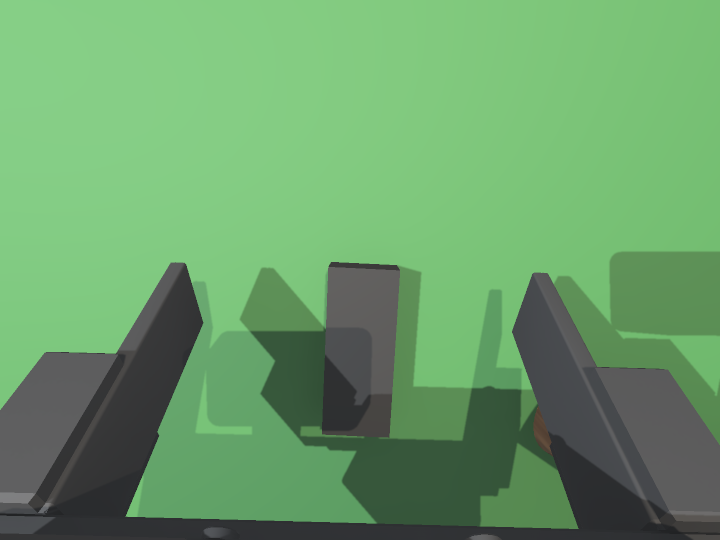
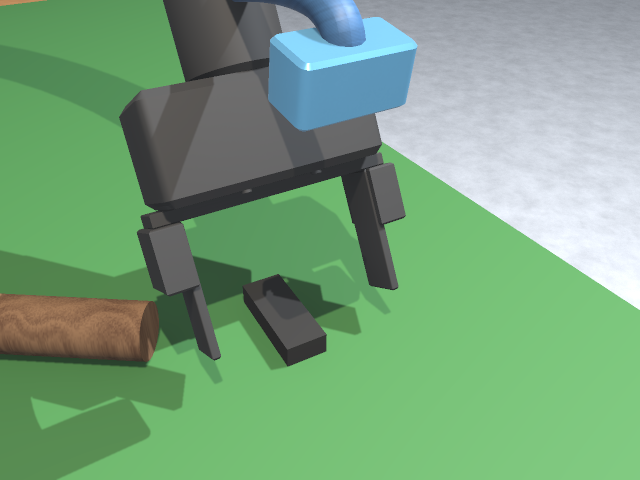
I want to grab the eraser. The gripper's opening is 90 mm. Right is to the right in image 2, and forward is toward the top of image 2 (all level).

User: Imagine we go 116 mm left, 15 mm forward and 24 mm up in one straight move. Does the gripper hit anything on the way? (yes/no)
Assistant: yes
